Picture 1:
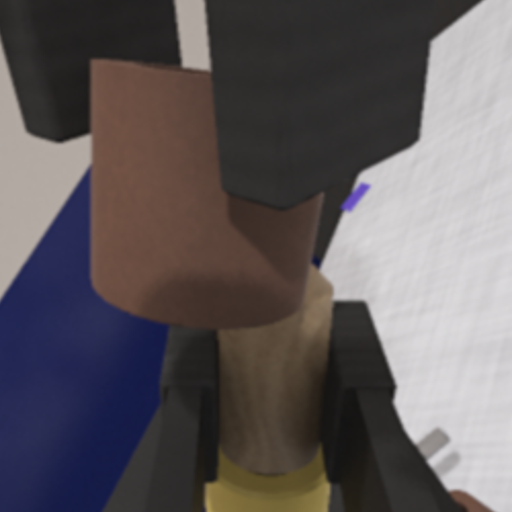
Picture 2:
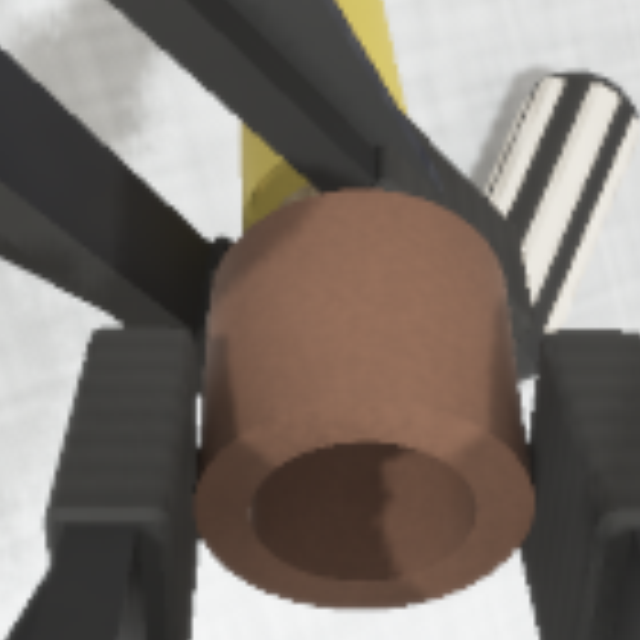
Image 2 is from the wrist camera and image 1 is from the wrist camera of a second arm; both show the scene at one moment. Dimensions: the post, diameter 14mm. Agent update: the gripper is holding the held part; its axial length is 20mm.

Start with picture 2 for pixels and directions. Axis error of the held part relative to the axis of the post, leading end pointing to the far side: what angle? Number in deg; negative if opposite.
-5
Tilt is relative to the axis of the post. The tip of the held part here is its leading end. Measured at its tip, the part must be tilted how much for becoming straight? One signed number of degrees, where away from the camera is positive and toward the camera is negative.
+5°
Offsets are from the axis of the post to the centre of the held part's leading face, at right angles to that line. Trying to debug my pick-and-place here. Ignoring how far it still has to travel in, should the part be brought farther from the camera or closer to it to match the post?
Farther
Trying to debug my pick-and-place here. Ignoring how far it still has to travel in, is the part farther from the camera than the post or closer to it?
Closer
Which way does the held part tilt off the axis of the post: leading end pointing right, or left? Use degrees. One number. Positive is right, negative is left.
+4
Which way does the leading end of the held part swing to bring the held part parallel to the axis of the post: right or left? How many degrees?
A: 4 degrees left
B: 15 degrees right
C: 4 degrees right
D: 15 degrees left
A
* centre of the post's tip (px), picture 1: (276, 270)
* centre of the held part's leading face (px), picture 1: (199, 286)
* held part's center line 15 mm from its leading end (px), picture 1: (213, 132)
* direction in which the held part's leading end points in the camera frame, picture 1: [-0.11, 0.88, 0.47]
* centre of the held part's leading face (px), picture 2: (357, 305)
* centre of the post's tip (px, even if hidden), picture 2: (360, 419)
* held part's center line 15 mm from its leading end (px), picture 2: (361, 459)
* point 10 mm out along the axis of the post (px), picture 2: (371, 508)
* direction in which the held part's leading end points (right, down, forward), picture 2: [0.02, -0.76, 0.65]
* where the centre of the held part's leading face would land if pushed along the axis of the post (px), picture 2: (355, 290)
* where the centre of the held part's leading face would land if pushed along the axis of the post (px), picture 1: (199, 302)
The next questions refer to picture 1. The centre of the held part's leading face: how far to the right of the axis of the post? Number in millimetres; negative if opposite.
-8.5
